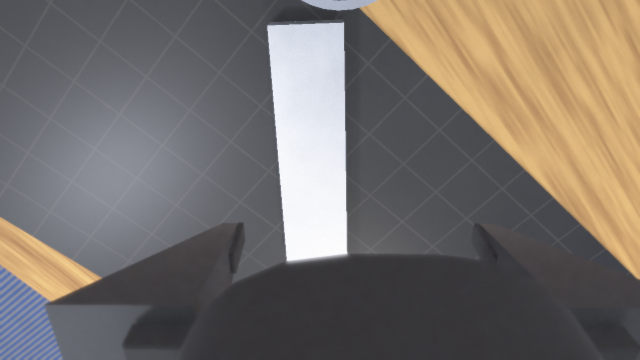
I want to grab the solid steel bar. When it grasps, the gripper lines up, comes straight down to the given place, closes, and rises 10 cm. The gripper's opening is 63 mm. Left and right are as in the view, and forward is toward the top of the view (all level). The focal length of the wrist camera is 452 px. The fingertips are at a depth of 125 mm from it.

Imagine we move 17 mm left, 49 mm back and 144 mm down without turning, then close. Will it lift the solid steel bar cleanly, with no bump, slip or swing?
No

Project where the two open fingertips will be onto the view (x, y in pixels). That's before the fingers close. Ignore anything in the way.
[259, 170] and [362, 171]

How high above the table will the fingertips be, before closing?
18 mm

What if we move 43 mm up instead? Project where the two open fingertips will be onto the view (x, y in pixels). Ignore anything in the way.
[209, 354] and [539, 356]

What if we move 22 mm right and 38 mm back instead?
[322, 332] and [523, 333]

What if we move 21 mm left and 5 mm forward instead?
[167, 216] and [398, 217]

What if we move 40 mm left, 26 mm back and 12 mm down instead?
[132, 277] and [325, 278]

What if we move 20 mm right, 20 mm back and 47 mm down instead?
[317, 209] and [480, 210]

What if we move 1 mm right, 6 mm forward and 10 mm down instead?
[253, 195] and [469, 196]

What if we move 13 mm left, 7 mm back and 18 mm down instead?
[214, 219] and [410, 219]
